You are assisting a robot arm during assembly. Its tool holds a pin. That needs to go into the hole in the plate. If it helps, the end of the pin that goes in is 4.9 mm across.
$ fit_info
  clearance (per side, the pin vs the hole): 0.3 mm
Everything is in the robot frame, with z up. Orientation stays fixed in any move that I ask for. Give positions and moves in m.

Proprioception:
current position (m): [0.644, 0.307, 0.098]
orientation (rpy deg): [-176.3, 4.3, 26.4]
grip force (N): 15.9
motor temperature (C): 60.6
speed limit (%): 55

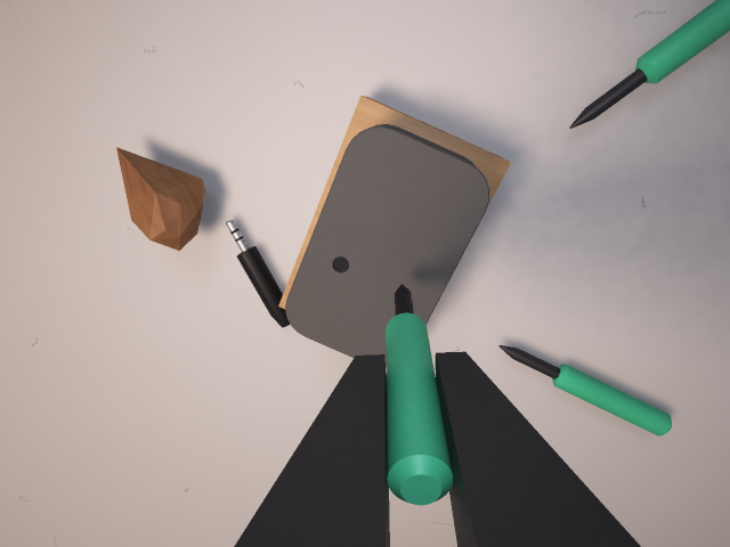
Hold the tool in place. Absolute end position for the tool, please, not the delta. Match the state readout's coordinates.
[0.644, 0.307, 0.098]
